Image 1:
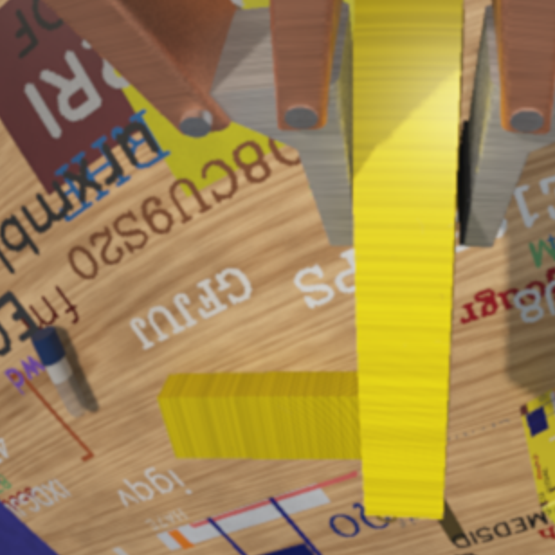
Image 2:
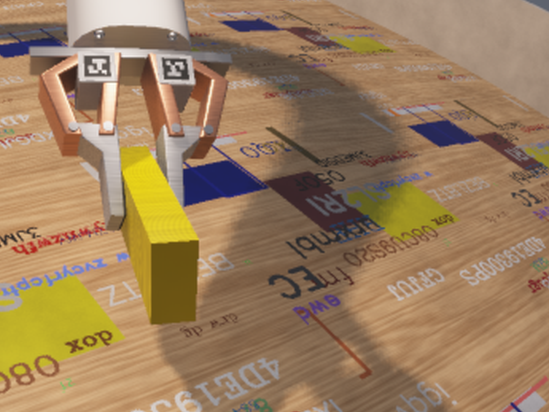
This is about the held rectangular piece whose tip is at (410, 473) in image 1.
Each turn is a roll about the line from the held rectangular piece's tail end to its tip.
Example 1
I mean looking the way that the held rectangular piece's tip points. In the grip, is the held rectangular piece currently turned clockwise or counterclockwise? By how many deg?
Clockwise, 4.9°
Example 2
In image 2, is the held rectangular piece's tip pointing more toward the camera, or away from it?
Toward
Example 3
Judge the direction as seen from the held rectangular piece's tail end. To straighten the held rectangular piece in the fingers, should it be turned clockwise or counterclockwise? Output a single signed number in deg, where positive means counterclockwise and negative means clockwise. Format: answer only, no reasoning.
4.9
